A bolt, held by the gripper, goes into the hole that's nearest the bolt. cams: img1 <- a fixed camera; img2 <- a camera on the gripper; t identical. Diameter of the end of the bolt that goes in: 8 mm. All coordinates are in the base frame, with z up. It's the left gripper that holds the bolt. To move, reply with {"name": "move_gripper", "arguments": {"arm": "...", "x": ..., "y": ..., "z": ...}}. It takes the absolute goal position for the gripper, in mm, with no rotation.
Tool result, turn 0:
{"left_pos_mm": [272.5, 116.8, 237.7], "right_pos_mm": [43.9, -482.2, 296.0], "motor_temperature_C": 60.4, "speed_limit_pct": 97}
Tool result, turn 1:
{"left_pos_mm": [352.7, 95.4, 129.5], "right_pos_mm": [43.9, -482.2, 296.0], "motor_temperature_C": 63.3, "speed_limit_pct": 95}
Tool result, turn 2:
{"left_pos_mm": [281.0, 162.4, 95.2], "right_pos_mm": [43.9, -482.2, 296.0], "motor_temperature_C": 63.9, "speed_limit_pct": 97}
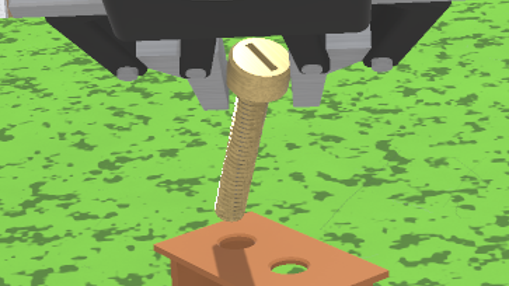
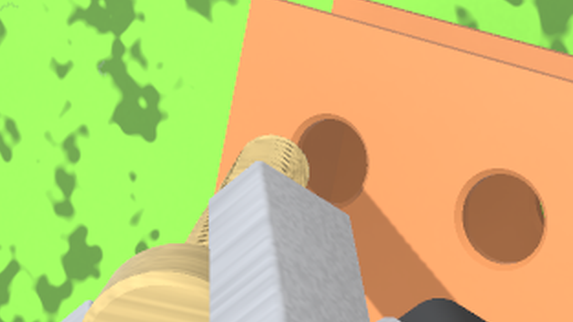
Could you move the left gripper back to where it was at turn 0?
{"name": "move_gripper", "arguments": {"arm": "left", "x": 272.5, "y": 116.8, "z": 237.7}}
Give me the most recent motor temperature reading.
63.9 C
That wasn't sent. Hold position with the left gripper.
{"name": "move_gripper", "arguments": {"arm": "left", "x": 281.0, "y": 162.4, "z": 95.2}}
